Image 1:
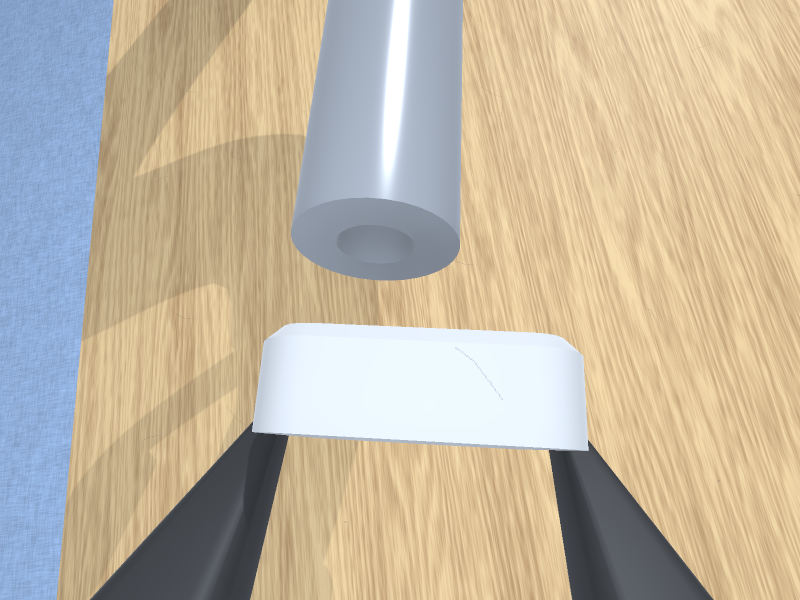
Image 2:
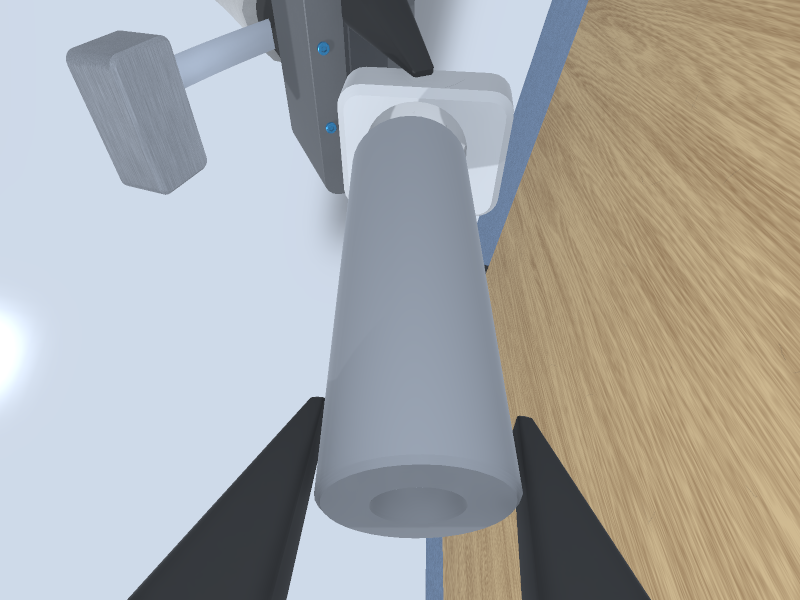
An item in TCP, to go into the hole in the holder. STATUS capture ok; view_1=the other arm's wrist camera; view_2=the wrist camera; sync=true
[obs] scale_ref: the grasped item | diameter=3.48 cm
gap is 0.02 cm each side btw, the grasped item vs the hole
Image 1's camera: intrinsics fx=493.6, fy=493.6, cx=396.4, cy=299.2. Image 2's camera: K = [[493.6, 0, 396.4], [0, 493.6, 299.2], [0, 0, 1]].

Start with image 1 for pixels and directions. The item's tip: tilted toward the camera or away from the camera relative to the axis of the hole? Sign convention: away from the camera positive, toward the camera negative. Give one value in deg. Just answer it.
-6
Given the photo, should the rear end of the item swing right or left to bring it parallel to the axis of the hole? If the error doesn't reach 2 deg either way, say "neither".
neither
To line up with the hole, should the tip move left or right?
right
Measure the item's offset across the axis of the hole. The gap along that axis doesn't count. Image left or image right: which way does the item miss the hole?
Image left
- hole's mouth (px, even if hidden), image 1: (402, 356)
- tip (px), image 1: (375, 245)
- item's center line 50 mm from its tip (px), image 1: (391, 65)
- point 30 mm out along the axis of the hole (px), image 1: (410, 215)
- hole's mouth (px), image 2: (415, 150)
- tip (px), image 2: (409, 169)
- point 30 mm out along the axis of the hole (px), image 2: (408, 202)
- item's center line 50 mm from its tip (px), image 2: (412, 287)
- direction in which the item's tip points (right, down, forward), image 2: [0.00, -0.74, 0.68]
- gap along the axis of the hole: 22.7 mm
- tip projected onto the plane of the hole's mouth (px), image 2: (415, 132)
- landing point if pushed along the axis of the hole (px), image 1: (367, 353)
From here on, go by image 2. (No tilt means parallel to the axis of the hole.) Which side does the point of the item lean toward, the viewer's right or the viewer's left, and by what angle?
The viewer's left, 6°
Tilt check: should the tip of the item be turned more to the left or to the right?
right
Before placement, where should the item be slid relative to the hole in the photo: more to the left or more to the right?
It should be slid more to the right.
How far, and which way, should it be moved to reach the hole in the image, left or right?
1.1 mm right
